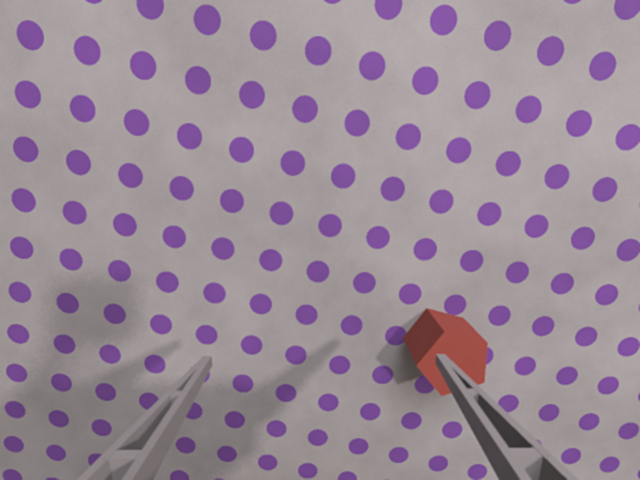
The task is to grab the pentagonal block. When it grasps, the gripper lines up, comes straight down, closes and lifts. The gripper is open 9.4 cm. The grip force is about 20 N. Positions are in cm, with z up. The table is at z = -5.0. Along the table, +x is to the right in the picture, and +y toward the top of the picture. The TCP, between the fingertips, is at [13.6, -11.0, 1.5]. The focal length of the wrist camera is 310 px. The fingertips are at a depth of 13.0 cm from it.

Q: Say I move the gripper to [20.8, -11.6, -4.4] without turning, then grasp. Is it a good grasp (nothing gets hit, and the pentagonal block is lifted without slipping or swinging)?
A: No.

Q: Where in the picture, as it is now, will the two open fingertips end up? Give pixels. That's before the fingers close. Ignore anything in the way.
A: [364, 310] and [518, 309]

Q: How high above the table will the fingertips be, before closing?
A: 0.6 cm

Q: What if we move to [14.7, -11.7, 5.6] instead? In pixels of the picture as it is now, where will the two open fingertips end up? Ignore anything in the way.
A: [204, 462] and [520, 461]

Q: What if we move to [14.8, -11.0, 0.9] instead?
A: [243, 351] and [457, 349]

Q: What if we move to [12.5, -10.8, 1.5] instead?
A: [186, 353] and [409, 351]
